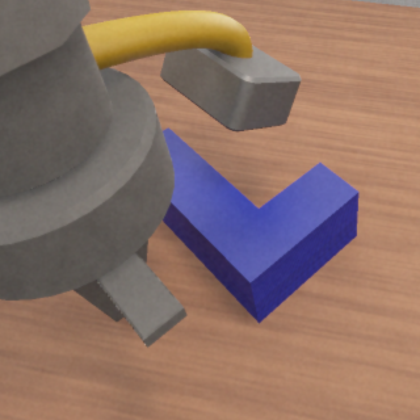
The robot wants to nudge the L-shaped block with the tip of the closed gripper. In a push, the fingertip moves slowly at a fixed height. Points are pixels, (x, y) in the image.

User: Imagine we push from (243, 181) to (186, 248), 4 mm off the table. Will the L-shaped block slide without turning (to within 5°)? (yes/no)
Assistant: no
